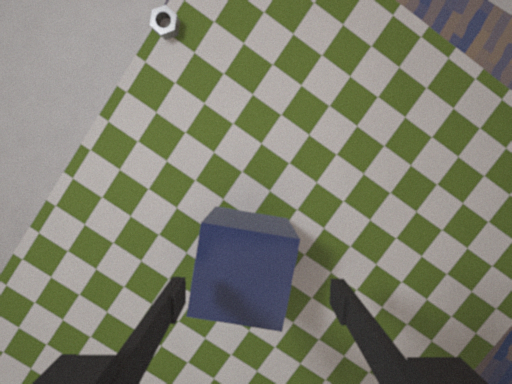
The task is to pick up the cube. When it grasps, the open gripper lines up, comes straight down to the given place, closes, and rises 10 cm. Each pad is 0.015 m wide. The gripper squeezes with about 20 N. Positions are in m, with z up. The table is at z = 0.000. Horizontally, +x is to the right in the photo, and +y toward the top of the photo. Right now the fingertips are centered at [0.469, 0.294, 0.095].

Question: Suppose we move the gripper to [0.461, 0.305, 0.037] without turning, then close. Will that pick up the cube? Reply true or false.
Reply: true

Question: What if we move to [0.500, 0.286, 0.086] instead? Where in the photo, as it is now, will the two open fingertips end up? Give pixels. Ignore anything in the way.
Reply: [244, 294] and [379, 295]

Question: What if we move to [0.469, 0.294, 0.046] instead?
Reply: [203, 258] and [310, 259]

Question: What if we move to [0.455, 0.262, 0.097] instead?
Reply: [160, 348] and [303, 349]

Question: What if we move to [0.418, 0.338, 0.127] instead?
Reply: [34, 221] and [228, 224]
